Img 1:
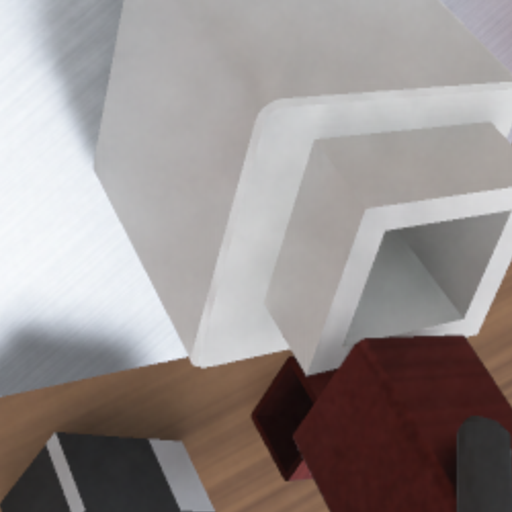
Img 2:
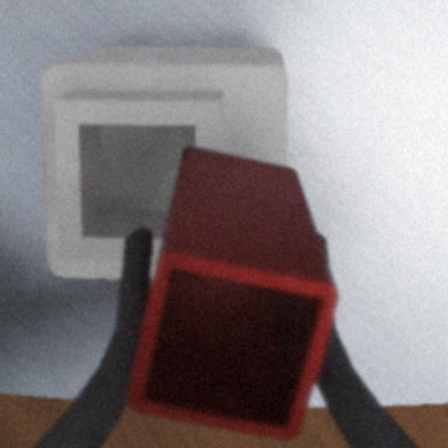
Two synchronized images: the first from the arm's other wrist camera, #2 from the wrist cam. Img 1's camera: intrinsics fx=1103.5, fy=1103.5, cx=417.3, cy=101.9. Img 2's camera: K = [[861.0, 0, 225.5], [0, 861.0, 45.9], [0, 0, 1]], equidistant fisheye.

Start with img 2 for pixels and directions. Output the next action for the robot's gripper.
Tilt the held beam's tail end 3° to the left, pivoting on its tip. Twist it 13° anticlockwise, as seen from its tail end. Shift the held beam 16.2 mm to the left and 4.1 mm toward the top of the picture. Then guide it straight in.
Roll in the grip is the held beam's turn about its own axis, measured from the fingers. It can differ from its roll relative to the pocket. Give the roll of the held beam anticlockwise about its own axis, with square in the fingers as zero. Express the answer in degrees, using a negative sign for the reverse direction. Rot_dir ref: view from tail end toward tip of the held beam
-13
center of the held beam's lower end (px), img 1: x=380, y=386
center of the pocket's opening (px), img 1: x=427, y=278
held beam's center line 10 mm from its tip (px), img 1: x=415, y=446
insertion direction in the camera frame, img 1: [-0.50, -0.58, 0.64]
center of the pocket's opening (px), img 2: x=137, y=182
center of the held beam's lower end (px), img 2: x=229, y=212
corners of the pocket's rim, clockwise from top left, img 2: x=78, y=123, x=195, y=125, x=196, y=240, x=81, y=237
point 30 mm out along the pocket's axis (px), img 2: x=106, y=230
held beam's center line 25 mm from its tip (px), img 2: x=229, y=261
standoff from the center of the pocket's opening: 3.5 mm
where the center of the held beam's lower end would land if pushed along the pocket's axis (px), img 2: x=230, y=207
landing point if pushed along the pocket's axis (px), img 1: x=368, y=368
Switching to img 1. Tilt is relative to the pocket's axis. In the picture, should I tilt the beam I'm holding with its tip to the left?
Yes
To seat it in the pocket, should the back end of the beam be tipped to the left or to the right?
right
